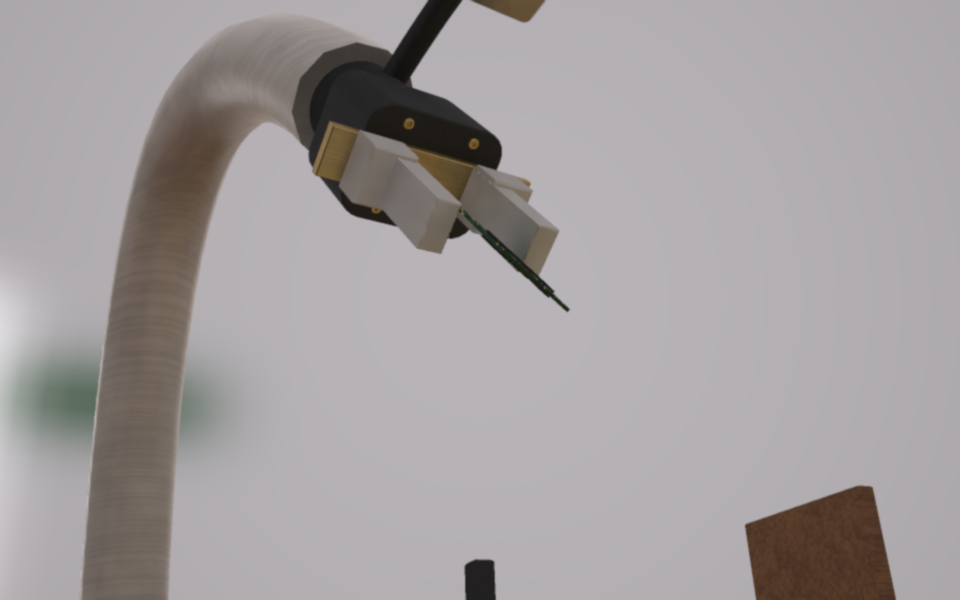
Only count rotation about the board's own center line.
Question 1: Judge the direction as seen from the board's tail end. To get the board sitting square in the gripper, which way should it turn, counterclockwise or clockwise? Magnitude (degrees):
24° clockwise
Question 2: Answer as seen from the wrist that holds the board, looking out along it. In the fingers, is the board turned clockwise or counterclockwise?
Counterclockwise
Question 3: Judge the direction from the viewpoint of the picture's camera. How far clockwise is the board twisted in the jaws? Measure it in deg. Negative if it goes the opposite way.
24
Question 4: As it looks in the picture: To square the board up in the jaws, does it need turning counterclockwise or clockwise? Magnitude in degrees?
24° counterclockwise
